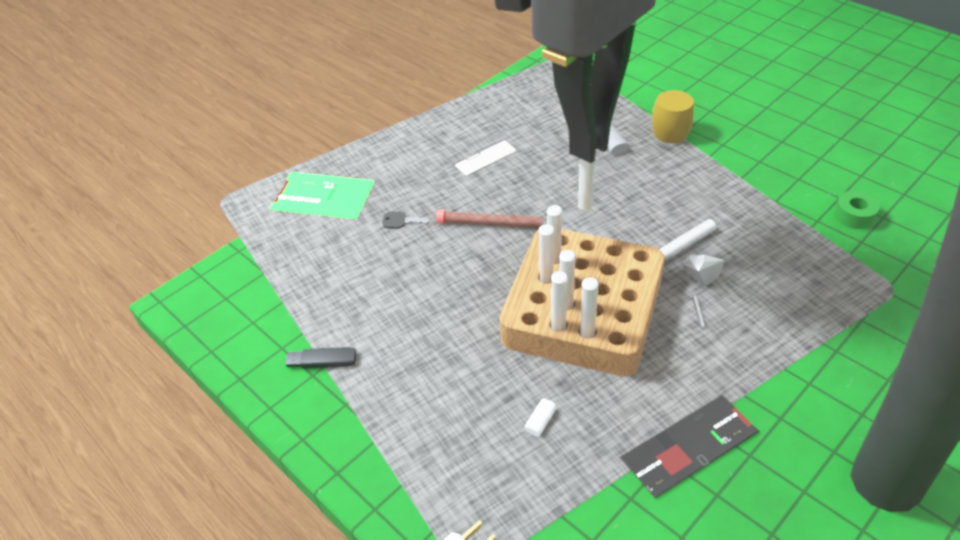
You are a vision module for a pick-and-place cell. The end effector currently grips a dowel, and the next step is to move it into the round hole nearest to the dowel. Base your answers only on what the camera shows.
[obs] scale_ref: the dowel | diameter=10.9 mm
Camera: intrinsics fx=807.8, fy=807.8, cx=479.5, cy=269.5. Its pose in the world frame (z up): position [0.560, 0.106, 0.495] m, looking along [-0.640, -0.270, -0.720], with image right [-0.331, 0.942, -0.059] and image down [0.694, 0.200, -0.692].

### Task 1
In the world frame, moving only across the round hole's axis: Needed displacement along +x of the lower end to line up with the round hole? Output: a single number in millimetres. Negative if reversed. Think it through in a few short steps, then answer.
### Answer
Move right ≈ 3.7 mm, along [-0.21, 0.98, 0.00]
Move to the far side ≈ -6.1 mm, along [-0.98, -0.21, 0.00]
x: 3.7 × -0.21 + -6.1 × -0.98 = 5.2 mm
Answer: +5.2

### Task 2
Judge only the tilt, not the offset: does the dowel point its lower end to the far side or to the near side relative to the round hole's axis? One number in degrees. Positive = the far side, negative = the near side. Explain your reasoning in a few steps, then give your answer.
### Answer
If it were straight, the dowel would be seen about 48° from end-on
It's seen about 54° from end-on
Its top leans 54 - 48 = 6° to the far side, so its lower end points to the near side
Answer: -6

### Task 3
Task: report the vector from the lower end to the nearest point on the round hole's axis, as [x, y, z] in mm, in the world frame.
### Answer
[5.2, 4.9, 0.0]

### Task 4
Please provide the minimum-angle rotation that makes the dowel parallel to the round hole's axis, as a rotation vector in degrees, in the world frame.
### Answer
[-1, 6, 0]

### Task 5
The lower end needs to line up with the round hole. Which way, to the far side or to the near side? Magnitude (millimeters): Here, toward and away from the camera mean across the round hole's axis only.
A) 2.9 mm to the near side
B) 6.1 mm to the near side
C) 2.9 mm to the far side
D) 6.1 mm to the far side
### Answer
B

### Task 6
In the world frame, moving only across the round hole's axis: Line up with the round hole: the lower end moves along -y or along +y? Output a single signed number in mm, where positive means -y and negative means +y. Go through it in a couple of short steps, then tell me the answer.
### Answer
Move right ≈ 3.7 mm, along [-0.21, 0.98, 0.00]
Move to the far side ≈ -6.1 mm, along [-0.98, -0.21, 0.00]
y: 3.7 × 0.98 + -6.1 × -0.21 = 4.9 mm
Answer: -4.9

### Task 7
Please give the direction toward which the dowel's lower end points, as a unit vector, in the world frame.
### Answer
[0.11, 0.03, -0.99]

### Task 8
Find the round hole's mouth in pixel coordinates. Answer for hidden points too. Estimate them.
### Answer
(587, 244)

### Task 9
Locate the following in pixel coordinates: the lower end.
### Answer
(585, 207)

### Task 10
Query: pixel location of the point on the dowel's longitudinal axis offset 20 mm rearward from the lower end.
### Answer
(585, 186)

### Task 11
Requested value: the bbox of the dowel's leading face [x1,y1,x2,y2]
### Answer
[579, 204, 590, 210]

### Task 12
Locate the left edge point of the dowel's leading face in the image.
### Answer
(579, 207)

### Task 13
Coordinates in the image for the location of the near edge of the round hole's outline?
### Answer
(587, 250)

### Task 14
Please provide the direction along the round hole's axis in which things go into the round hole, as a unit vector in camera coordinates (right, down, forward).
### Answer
[0.06, 0.69, 0.72]

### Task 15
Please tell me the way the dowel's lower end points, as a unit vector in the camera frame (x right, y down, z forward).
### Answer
[0.05, 0.77, 0.64]

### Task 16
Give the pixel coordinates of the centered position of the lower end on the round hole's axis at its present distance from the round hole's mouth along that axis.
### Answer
(589, 212)

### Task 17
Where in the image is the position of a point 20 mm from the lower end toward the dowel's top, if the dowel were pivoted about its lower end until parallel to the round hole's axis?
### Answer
(585, 188)

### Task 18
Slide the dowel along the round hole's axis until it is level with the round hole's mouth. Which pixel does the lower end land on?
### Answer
(583, 239)
